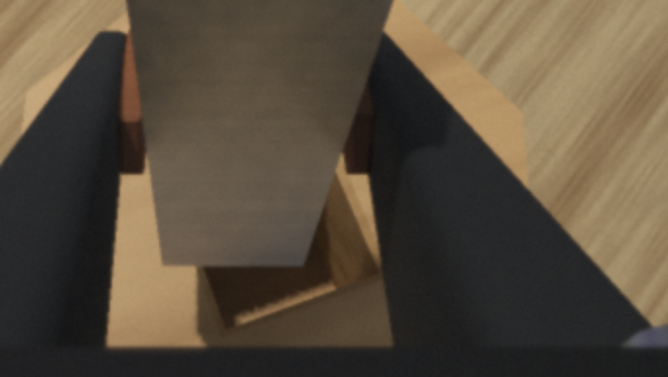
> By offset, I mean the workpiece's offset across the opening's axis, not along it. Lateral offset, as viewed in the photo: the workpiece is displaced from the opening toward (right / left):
Left
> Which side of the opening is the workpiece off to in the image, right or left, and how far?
Left, 6.1 mm
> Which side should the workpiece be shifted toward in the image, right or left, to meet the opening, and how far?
Right, 6.1 mm
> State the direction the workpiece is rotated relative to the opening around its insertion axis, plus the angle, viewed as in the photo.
clockwise, 20°
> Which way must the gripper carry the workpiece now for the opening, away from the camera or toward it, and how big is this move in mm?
Away from the camera, 1.6 mm.
